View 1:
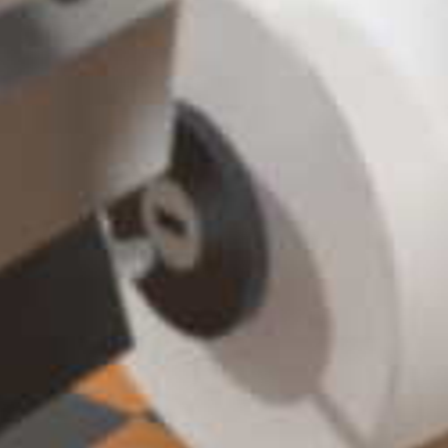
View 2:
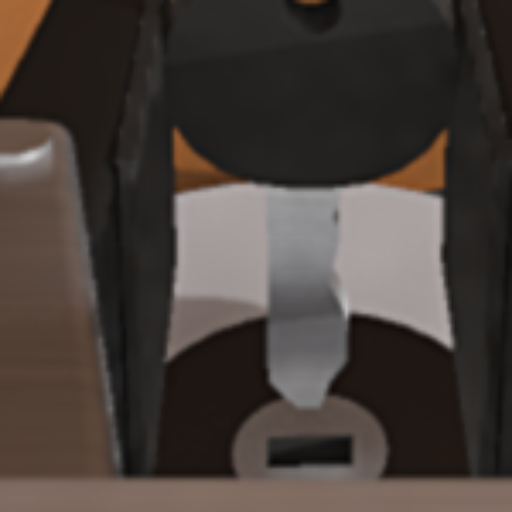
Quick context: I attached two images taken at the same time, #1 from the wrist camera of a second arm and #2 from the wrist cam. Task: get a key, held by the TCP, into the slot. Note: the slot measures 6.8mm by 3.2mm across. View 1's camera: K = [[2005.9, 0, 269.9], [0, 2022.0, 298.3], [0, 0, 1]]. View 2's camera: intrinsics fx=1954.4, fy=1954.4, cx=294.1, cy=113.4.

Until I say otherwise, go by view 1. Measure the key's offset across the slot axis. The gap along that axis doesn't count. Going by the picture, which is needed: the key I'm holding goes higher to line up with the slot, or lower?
higher
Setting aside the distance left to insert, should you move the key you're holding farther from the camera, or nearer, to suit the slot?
Nearer
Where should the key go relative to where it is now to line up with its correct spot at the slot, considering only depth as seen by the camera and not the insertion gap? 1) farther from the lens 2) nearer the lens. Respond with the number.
2
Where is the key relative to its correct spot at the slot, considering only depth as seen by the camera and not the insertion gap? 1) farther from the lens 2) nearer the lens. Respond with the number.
1
